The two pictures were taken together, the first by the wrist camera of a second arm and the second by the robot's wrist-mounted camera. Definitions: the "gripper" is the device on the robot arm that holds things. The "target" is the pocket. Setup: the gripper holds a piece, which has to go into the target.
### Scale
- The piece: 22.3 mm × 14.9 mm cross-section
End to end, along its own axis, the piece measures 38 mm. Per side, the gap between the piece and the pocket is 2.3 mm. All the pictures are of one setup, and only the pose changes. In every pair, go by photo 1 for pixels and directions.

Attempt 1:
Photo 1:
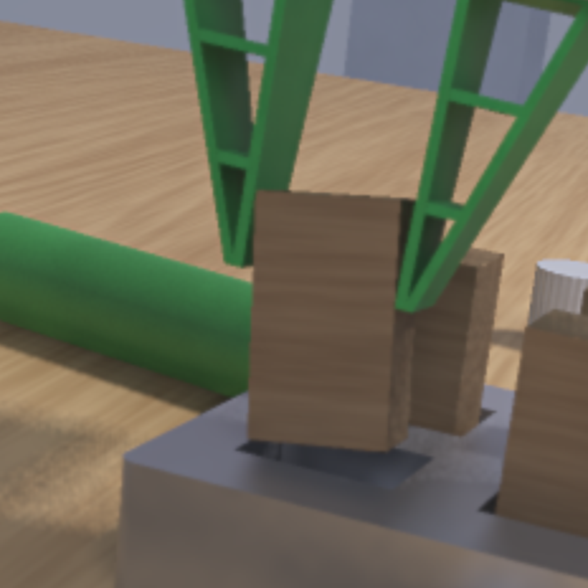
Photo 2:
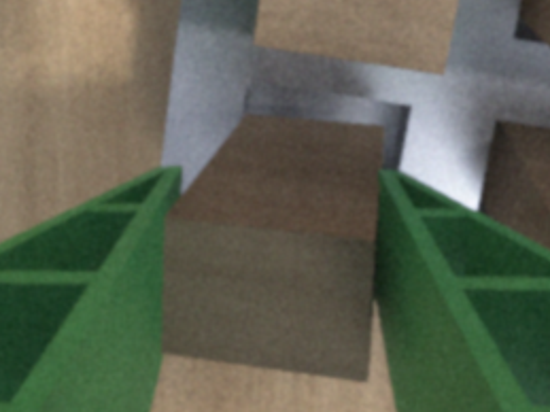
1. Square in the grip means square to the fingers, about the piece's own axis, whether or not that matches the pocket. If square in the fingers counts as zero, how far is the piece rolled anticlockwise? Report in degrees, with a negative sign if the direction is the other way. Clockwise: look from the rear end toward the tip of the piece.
-1
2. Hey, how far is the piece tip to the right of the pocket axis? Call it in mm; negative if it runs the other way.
-1.5
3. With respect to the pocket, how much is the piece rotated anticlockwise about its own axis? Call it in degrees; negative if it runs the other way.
+7
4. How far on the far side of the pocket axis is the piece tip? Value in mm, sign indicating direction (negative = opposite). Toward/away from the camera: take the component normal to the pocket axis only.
-1.3
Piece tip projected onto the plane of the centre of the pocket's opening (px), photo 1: (326, 455)

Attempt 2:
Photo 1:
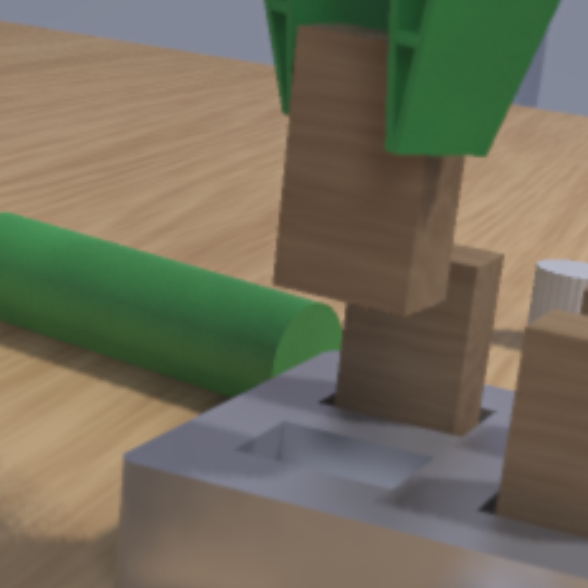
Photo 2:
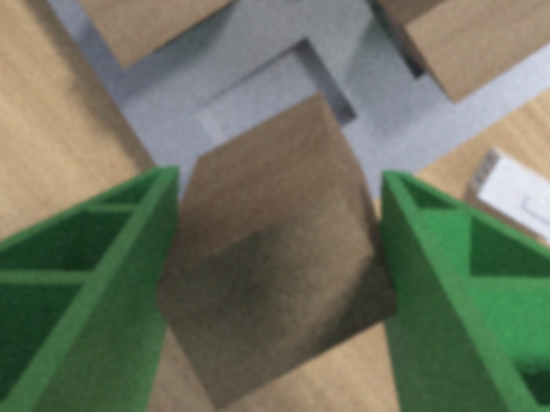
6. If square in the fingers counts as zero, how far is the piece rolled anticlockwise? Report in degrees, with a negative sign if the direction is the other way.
+30
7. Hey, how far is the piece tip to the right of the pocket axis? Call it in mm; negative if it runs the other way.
+0.6
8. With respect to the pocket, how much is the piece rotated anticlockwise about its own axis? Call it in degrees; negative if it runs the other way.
-4
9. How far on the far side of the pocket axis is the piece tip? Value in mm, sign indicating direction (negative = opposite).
-1.1
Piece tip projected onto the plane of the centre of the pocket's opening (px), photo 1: (339, 456)

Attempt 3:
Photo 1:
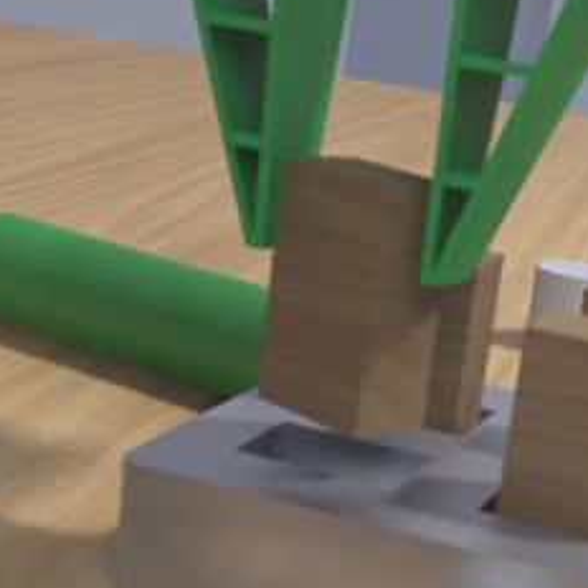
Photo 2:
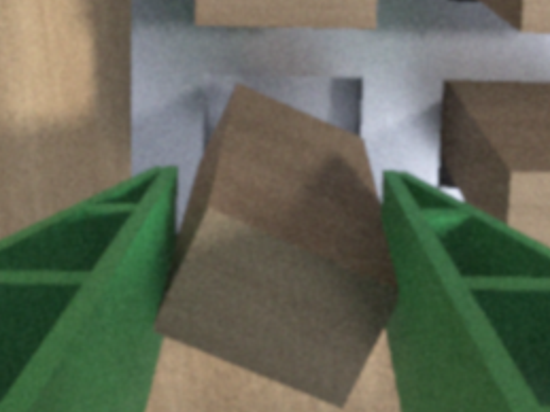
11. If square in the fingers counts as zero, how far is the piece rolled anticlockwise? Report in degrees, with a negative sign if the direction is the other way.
-23
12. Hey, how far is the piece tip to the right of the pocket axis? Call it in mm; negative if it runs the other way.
-0.2
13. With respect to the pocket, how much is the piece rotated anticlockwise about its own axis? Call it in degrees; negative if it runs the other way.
-23
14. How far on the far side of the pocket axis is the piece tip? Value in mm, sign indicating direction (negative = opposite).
-0.2
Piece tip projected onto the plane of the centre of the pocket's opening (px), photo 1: (334, 454)

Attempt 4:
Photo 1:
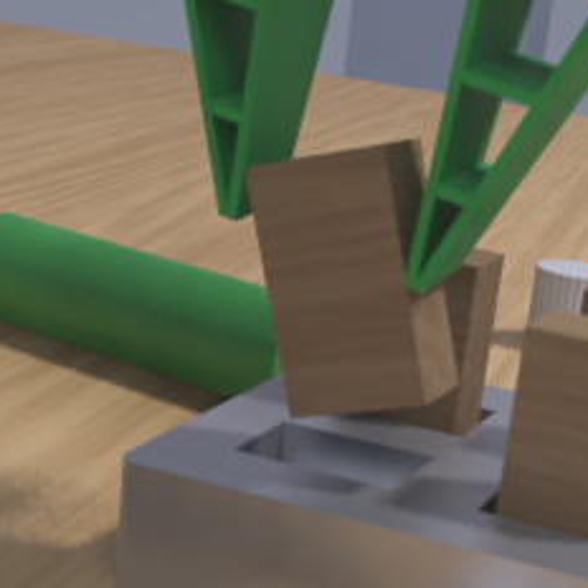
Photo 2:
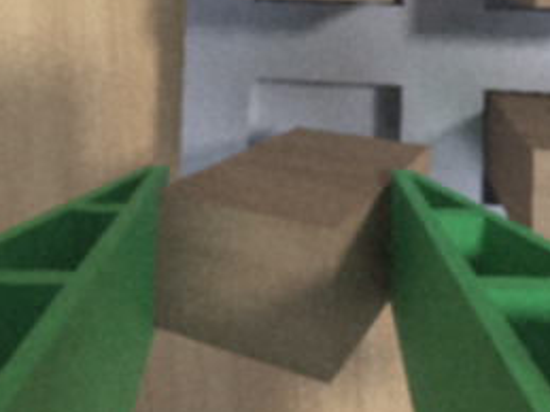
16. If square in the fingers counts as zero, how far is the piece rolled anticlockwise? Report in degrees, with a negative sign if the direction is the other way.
-1
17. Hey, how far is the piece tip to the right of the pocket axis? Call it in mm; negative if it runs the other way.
+5.1
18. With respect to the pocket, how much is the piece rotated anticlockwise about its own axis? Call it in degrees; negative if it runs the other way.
0
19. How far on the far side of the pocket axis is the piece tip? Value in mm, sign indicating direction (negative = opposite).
-6.1
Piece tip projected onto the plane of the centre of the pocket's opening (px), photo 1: (366, 470)

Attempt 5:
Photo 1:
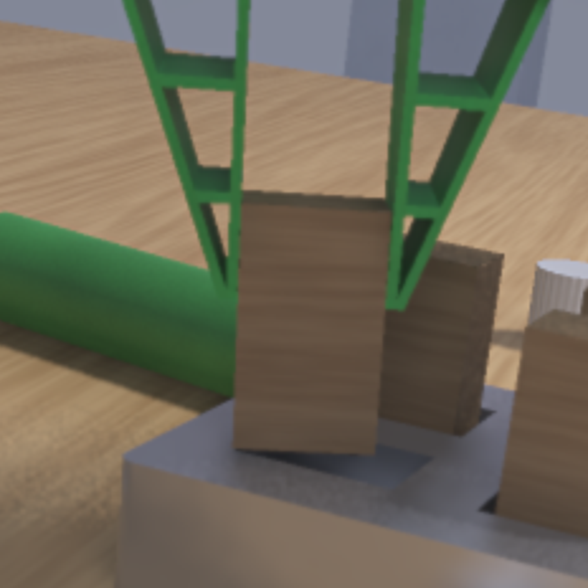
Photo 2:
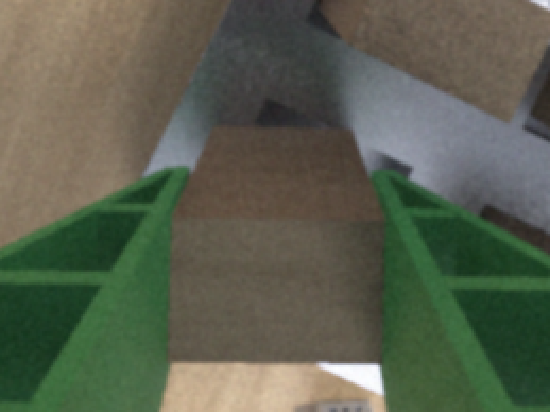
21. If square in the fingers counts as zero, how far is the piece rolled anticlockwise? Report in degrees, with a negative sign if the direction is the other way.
0
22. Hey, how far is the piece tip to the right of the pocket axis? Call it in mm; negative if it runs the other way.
-5.6
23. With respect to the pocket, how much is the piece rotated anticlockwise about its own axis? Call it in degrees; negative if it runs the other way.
+25
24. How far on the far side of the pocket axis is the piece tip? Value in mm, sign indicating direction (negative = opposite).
+2.1
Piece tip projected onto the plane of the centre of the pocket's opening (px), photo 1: (302, 445)
